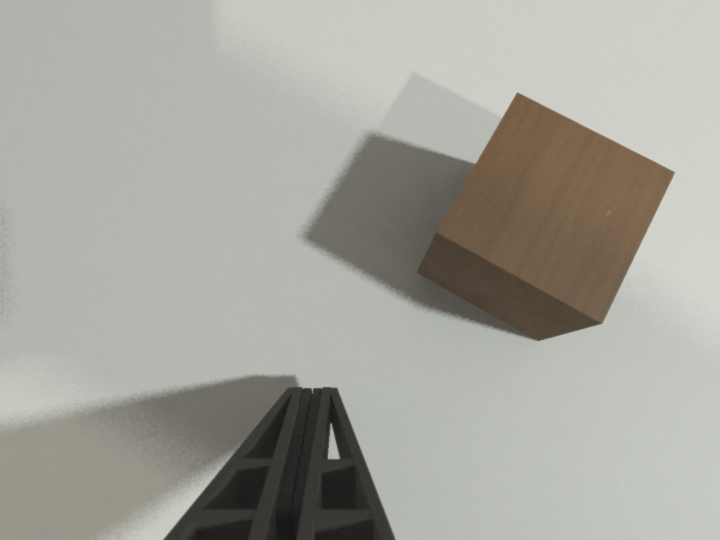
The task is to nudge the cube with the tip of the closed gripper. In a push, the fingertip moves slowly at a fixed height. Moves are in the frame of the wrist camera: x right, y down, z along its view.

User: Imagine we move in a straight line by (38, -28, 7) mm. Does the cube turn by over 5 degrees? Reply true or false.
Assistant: false
